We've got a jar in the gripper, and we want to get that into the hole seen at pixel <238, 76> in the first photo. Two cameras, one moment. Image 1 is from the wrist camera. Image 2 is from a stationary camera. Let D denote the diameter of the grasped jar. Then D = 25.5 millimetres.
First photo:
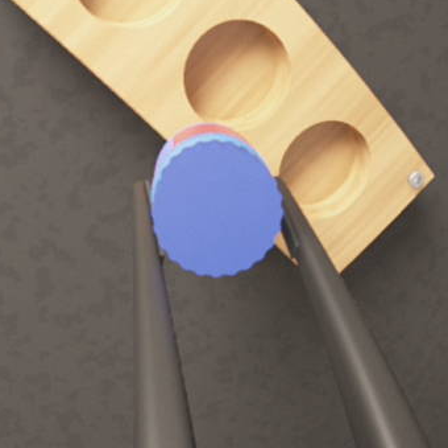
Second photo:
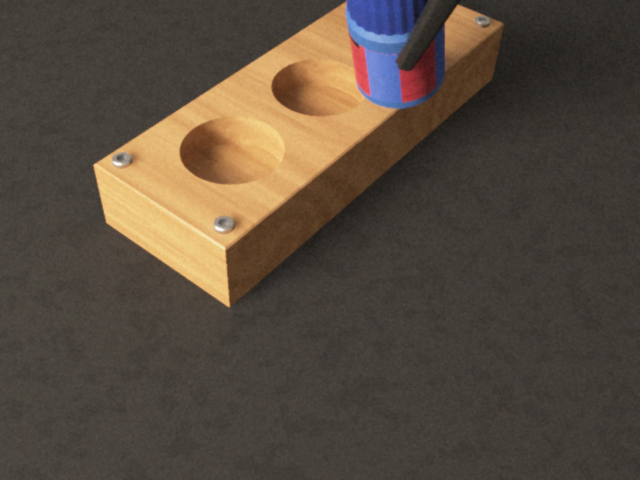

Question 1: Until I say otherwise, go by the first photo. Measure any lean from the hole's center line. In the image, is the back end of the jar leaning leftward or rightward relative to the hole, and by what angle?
Leftward, 12°
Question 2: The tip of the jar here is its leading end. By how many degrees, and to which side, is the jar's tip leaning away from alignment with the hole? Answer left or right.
12 degrees, right
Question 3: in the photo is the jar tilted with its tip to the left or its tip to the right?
right
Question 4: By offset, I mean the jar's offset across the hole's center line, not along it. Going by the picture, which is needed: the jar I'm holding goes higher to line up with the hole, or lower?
higher
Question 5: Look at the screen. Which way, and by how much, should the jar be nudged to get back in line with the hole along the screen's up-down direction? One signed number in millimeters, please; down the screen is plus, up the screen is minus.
-23 mm
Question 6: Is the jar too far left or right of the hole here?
left
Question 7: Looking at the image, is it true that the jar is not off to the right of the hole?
Yes
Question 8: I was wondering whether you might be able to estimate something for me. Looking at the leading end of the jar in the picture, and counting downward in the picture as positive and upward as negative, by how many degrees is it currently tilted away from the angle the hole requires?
+11°
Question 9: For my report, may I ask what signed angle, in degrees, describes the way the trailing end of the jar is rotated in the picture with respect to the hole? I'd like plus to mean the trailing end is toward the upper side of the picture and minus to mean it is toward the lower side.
+11°
